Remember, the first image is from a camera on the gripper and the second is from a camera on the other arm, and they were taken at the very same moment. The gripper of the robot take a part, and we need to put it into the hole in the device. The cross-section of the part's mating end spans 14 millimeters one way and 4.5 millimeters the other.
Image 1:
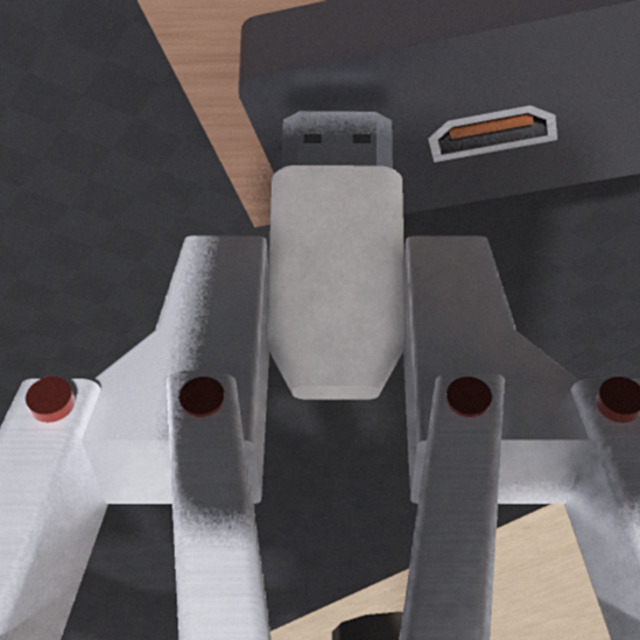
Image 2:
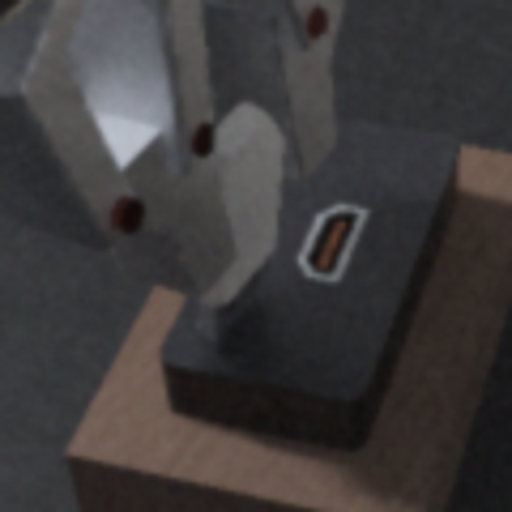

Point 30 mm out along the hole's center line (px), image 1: (517, 319)
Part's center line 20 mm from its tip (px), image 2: (232, 215)
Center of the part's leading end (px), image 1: (337, 120)
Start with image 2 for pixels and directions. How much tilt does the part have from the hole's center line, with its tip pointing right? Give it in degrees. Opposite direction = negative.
-6.4
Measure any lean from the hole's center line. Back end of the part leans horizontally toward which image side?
Right
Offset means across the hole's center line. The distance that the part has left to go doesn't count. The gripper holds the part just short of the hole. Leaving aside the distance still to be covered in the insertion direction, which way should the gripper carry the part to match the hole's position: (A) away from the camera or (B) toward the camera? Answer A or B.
A
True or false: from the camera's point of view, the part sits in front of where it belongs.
True
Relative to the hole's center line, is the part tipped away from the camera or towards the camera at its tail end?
Towards
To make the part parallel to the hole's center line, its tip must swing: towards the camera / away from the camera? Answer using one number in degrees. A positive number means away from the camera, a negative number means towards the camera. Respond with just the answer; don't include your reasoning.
-6.6
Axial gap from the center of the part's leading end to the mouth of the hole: 2 mm
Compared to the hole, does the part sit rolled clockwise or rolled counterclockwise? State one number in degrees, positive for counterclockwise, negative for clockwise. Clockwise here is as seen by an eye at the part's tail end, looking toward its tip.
-13.9
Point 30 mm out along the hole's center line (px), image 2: (321, 90)
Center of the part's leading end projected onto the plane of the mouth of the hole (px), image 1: (337, 107)
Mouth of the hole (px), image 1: (491, 132)
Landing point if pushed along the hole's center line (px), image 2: (230, 314)
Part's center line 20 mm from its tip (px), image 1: (336, 258)
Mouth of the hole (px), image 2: (331, 241)
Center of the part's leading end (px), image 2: (228, 304)
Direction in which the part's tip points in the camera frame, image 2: [-0.08, 0.64, 0.76]
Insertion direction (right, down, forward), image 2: [0.04, 0.72, 0.70]
